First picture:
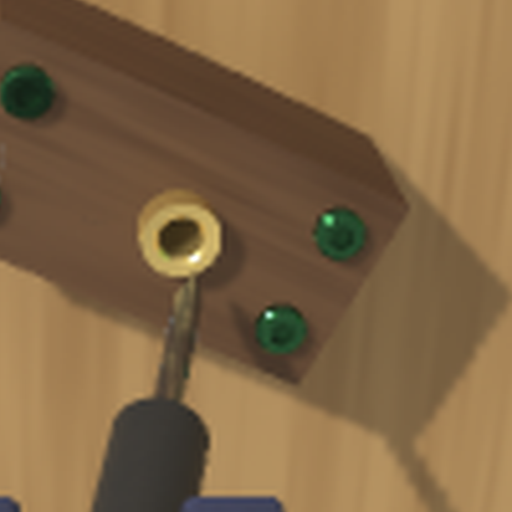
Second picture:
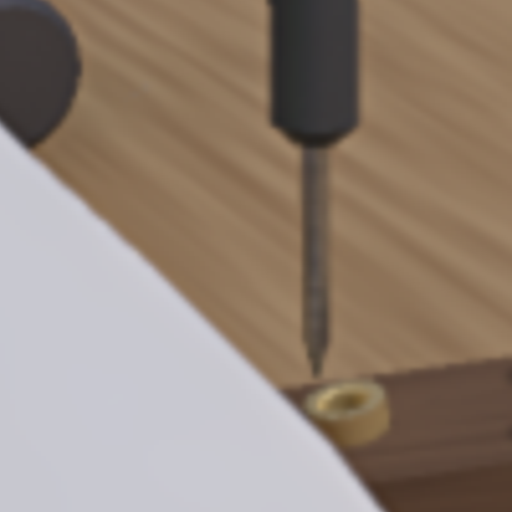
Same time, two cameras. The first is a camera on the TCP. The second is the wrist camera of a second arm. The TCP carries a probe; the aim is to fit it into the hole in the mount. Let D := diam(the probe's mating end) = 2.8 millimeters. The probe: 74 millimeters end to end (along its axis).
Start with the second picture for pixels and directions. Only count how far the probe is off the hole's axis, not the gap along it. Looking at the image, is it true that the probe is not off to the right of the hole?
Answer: Yes

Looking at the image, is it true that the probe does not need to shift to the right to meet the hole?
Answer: No

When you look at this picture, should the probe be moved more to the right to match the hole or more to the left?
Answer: right

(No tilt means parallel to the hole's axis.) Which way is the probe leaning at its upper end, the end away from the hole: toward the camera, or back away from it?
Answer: Back away from it

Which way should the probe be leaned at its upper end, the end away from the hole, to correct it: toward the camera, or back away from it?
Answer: Toward the camera

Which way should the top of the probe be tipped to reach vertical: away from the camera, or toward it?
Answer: toward

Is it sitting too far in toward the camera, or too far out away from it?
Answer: Too far out away from it

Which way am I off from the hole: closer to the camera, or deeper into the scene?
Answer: Deeper into the scene.

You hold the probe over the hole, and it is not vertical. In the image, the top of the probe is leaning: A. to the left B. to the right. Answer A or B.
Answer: B
